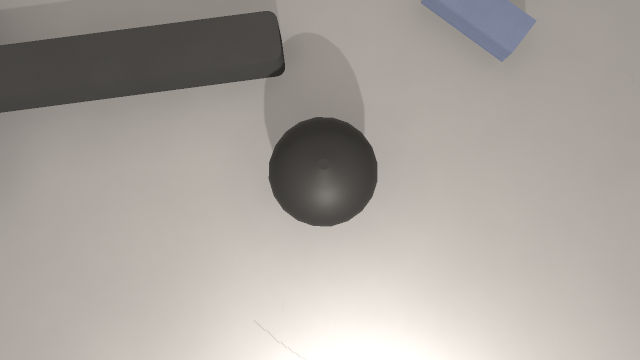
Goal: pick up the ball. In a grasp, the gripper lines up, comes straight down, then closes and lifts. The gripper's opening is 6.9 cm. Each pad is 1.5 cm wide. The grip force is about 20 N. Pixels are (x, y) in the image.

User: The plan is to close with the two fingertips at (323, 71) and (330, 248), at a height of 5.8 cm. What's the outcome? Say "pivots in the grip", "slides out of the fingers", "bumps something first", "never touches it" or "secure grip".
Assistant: never touches it
